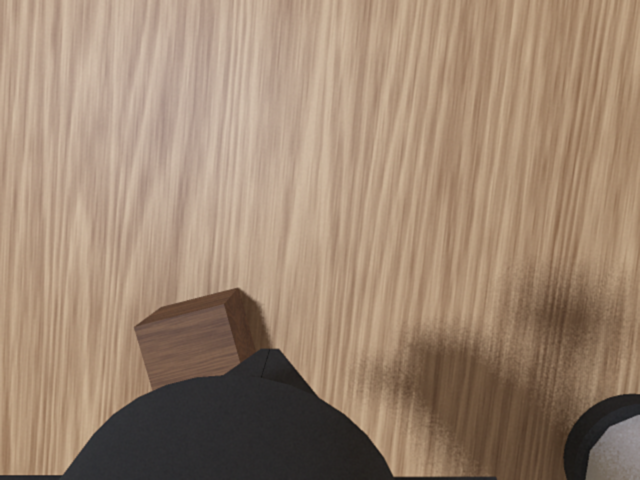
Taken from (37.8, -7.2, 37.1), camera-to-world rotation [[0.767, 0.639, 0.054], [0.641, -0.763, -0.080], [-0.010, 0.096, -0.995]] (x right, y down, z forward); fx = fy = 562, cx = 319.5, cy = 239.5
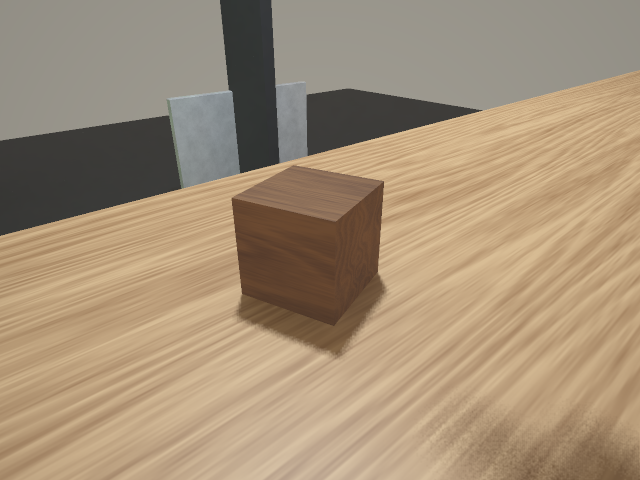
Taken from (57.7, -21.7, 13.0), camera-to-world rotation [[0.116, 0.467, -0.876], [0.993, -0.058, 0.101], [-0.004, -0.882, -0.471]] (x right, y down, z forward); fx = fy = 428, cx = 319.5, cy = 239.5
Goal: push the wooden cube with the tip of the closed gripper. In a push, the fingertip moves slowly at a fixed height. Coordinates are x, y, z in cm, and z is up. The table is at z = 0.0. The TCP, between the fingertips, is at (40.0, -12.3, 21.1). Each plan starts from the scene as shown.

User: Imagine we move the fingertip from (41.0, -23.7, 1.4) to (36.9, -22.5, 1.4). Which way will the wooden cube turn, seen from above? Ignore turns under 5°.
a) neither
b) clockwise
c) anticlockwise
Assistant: b

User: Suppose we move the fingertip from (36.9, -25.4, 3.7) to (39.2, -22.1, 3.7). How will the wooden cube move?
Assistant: It slides, and turns counterclockwise by about 20° (seen from above).

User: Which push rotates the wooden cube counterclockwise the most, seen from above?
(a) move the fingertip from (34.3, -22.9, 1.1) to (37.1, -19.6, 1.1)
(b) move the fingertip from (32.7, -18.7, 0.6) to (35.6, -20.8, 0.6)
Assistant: (b)
